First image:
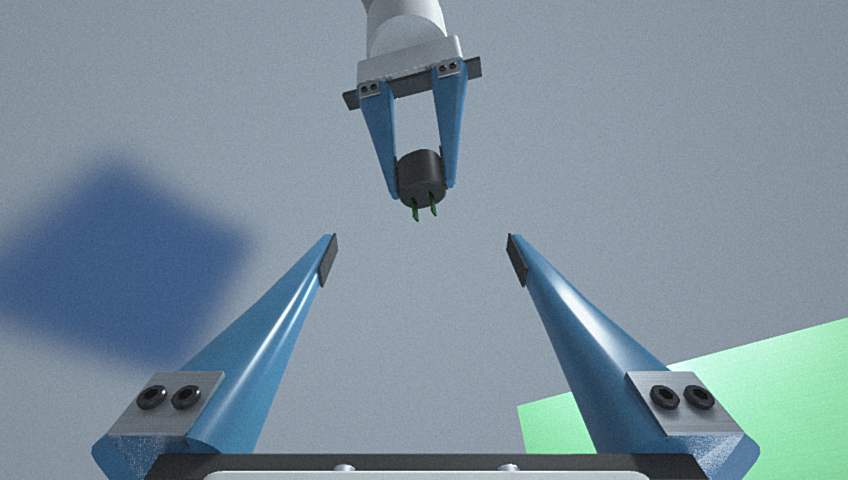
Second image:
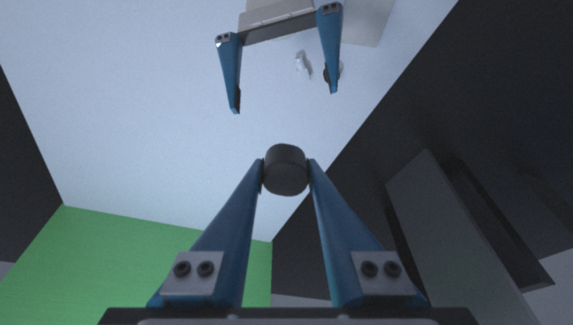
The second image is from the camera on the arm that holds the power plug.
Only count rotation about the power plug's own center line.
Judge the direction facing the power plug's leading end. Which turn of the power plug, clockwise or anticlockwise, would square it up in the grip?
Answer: Clockwise
